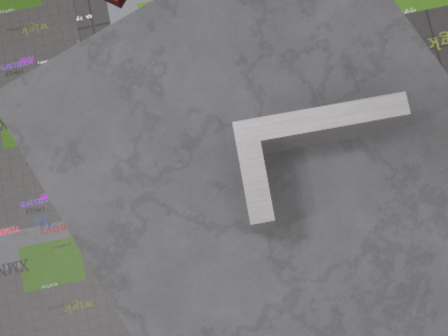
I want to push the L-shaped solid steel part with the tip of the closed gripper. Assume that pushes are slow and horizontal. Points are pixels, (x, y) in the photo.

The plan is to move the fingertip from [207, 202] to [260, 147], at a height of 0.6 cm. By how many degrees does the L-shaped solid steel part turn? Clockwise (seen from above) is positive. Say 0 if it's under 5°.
10
